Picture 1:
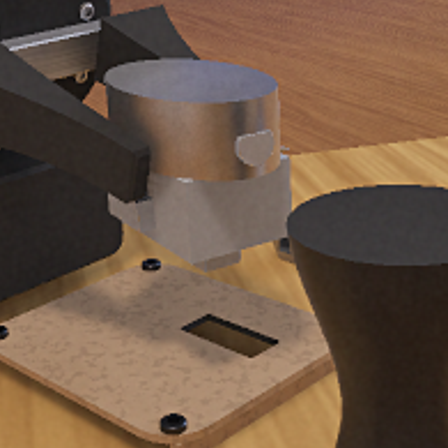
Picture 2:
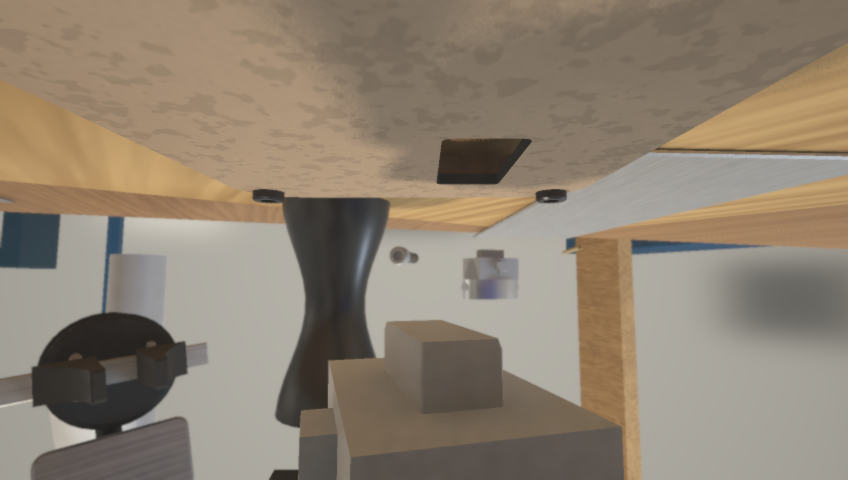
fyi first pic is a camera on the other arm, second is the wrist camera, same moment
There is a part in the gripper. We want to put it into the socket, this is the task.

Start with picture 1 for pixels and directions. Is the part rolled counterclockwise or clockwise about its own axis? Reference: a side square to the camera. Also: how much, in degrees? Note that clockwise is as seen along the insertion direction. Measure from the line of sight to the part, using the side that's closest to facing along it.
counterclockwise, 29°

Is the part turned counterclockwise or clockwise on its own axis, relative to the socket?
clockwise

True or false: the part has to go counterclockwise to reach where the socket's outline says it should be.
True.

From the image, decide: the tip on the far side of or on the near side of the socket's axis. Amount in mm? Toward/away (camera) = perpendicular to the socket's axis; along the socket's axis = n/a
near side, 3 mm

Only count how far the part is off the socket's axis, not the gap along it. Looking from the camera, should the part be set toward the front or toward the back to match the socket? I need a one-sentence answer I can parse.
It should be set toward the back.

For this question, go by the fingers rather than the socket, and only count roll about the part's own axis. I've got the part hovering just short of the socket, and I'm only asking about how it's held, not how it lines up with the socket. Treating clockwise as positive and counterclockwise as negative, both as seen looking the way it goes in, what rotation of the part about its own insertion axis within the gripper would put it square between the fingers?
-15°

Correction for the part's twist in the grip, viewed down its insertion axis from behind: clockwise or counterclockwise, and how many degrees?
Counterclockwise 15°
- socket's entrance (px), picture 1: x=228, y=335
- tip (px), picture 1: x=198, y=252
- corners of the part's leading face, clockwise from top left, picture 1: x=159, y=243, x=192, y=234, x=240, y=262, x=205, y=272
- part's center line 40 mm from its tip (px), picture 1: x=187, y=99
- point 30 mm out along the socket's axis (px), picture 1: x=222, y=228
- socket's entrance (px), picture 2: x=475, y=166
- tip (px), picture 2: x=433, y=328
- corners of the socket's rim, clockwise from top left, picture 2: x=442, y=138, x=534, y=138, x=497, y=184, x=436, y=184
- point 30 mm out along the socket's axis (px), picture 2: x=477, y=359
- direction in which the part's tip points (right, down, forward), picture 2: [0.00, -1.00, 0.09]
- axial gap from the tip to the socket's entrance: 25 mm
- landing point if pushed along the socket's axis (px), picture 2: x=433, y=161
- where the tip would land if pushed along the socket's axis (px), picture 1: x=204, y=341
